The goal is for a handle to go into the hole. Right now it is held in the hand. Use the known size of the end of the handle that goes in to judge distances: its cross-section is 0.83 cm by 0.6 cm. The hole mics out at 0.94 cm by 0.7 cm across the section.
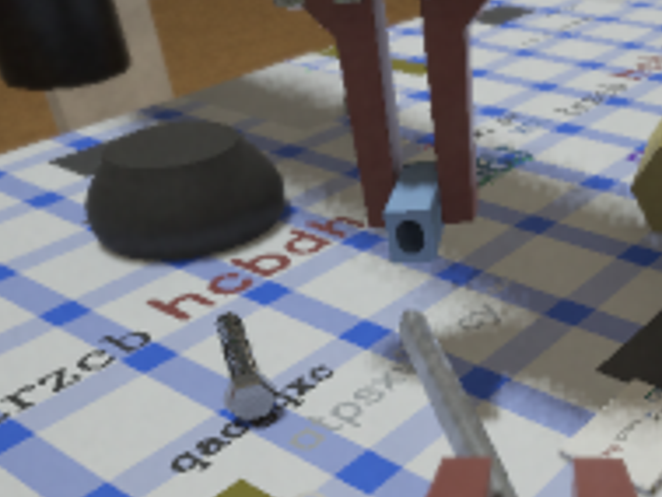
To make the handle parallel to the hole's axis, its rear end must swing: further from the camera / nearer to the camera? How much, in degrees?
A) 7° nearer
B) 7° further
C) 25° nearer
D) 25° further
B
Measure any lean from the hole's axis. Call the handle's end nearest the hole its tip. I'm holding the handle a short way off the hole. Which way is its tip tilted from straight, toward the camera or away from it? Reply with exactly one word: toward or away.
away
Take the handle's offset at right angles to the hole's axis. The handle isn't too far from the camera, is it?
Yes, it is.
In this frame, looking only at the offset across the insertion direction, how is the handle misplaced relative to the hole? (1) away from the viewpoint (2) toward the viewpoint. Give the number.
1
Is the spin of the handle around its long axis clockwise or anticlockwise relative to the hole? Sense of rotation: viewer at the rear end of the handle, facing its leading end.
Clockwise
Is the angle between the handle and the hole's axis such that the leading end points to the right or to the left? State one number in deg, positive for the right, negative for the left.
-18
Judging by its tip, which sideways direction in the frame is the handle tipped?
Left
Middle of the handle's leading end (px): (408, 318)
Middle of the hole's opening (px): (410, 237)
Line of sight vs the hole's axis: 24°
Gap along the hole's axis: 21 mm
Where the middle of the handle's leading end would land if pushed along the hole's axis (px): (418, 279)
